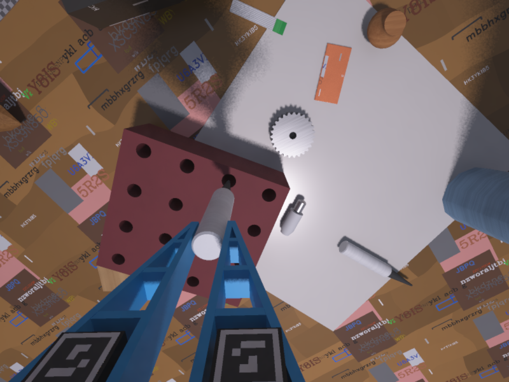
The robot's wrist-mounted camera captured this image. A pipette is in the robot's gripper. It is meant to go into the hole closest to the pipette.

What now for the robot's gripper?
It's lined up and straight, so guide it straight in.
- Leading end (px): (228, 181)
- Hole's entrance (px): (228, 181)
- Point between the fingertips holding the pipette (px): (214, 230)
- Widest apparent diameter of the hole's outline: 15 px
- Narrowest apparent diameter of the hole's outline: 14 px
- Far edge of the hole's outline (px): (226, 187)
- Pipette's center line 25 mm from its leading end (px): (225, 191)
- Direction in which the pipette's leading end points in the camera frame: [0.00, -0.33, 0.94]
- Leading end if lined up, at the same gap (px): (228, 181)
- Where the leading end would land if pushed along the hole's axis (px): (228, 181)
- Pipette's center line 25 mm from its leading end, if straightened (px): (225, 191)
